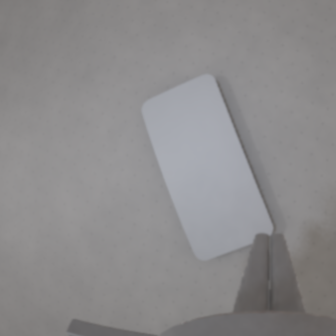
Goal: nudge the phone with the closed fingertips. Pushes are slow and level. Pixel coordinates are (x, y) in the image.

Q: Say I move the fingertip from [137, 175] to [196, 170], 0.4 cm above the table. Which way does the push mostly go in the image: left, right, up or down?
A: right

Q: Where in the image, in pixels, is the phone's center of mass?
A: [204, 166]

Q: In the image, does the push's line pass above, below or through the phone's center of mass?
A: Through it

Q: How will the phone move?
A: It slides along with almost no turn.
